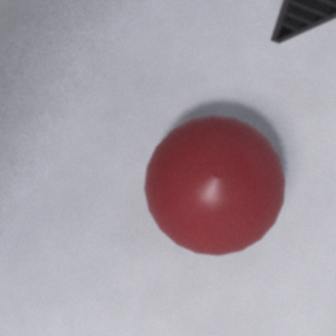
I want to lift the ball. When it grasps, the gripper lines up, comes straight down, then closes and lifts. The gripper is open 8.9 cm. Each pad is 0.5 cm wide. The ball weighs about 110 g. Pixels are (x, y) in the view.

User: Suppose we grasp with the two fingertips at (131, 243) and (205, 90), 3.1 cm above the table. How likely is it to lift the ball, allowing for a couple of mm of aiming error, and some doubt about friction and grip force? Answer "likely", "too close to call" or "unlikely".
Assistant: too close to call
